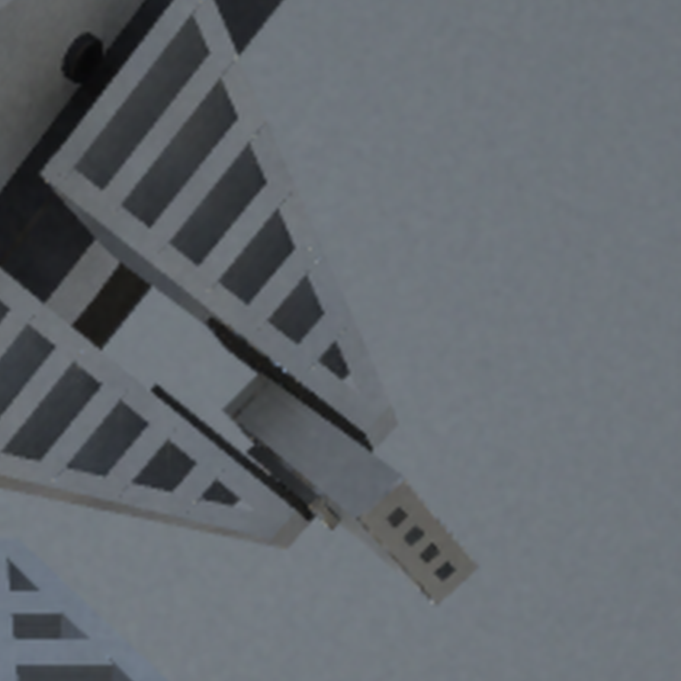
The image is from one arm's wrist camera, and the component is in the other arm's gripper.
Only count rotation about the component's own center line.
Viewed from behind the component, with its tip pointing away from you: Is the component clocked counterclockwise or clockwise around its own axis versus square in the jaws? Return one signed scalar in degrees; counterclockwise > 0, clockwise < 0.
5
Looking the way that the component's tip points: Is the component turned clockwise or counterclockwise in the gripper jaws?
Counterclockwise
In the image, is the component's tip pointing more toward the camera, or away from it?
Toward
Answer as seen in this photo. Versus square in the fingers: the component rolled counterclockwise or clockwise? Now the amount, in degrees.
Clockwise, 5 degrees
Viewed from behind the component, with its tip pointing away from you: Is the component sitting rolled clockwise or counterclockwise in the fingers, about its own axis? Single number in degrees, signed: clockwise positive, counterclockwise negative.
-5
